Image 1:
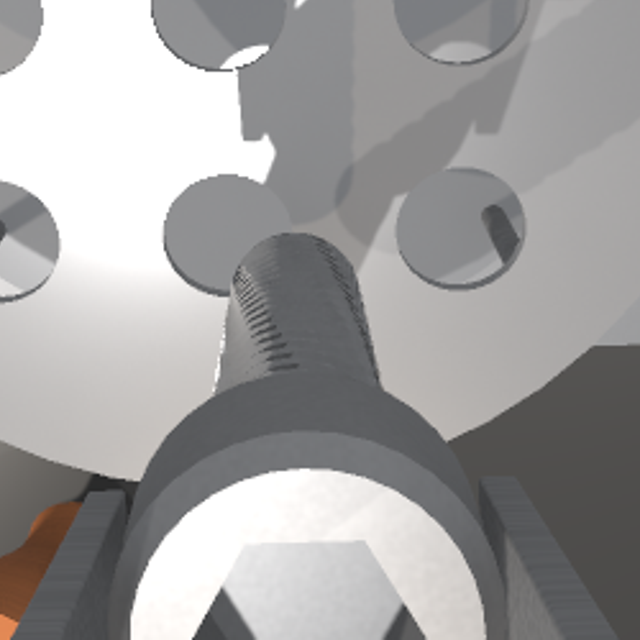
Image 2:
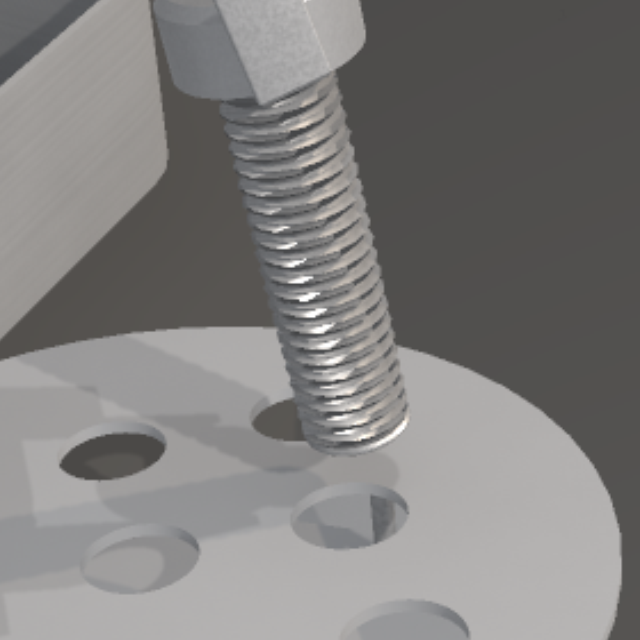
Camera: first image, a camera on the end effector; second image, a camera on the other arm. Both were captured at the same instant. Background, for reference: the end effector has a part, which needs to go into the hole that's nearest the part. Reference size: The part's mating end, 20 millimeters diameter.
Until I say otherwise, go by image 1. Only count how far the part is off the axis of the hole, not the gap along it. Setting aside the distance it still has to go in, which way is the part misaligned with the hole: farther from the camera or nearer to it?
Farther
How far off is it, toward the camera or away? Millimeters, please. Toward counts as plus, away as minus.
-4.3 mm
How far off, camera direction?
4.3 mm too far from the camera.
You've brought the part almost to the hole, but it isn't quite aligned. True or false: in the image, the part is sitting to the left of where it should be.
False
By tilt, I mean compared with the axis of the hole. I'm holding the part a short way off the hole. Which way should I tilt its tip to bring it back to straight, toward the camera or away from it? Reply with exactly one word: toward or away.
toward
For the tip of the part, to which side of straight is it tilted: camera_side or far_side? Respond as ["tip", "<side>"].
["tip", "far_side"]
